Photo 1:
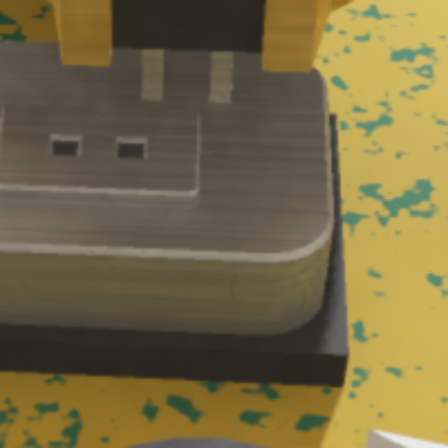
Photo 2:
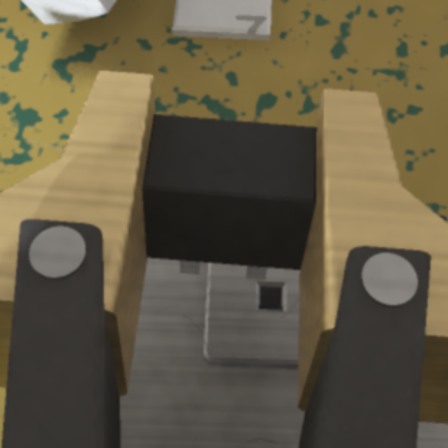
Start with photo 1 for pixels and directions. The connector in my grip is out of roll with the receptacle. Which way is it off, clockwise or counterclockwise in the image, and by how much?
Clockwise, by 2°.
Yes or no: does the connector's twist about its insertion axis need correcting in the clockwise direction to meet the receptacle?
No
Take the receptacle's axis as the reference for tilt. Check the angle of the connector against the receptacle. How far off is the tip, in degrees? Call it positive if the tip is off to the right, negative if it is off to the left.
+2°
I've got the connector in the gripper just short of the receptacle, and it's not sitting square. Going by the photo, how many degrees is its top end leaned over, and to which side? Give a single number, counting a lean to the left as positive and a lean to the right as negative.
2°
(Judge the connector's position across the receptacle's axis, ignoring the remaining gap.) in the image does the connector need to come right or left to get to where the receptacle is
left
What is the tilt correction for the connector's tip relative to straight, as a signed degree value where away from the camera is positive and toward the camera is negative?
-3°
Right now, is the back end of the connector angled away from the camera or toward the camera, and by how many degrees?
Toward the camera, 3 degrees
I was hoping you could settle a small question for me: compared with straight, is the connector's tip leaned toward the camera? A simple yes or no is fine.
No
